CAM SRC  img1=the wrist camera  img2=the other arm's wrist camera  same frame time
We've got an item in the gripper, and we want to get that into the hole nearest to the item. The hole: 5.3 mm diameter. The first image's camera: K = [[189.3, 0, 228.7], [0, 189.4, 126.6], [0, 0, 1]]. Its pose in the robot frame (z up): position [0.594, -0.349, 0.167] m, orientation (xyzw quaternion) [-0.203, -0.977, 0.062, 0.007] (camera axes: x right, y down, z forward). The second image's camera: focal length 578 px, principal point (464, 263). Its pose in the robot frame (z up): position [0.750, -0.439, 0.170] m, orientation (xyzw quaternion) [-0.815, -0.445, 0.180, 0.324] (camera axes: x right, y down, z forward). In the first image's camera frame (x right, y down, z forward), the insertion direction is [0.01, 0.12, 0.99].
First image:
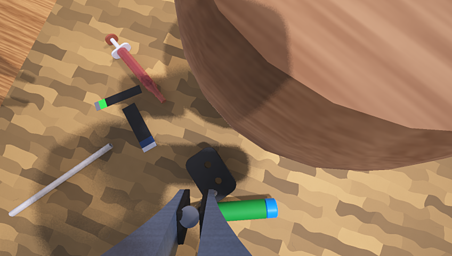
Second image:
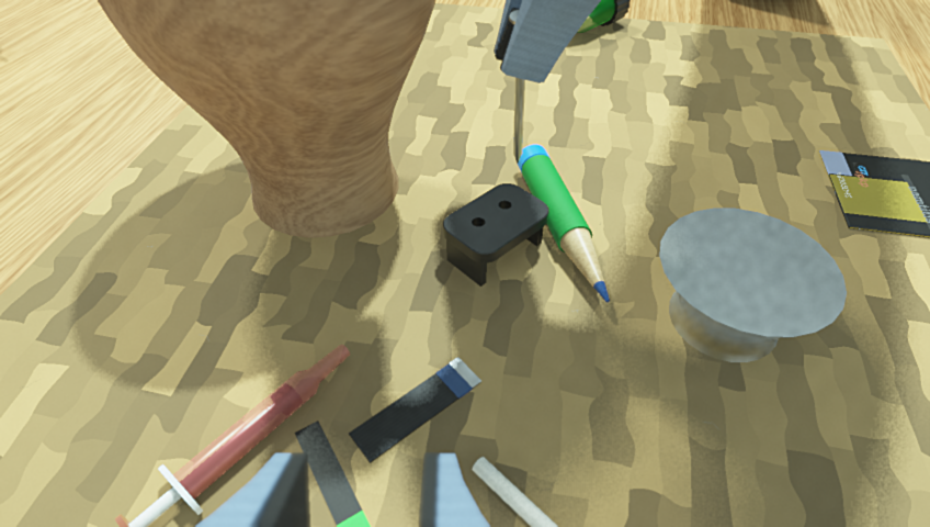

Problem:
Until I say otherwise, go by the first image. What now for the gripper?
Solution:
Swing the item's tail end 5.0° to the right and 3.2° toward the bottom of the picture, pivoting on its tip. Shift the item 0.0038 m toward the top of the picture. Then guide it straight in.
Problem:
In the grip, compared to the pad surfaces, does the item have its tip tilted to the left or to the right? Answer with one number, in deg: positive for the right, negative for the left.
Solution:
7.4
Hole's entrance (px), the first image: (218, 181)
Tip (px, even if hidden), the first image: (216, 191)
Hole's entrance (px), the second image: (505, 204)
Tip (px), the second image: (517, 163)
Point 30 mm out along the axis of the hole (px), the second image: (508, 140)
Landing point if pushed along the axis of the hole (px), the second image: (514, 203)
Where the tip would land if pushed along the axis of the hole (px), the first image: (218, 186)
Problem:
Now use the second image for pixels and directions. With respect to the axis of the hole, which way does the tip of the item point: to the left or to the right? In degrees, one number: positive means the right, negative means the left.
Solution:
1.8
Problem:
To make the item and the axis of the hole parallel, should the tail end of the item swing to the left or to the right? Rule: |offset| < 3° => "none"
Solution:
none
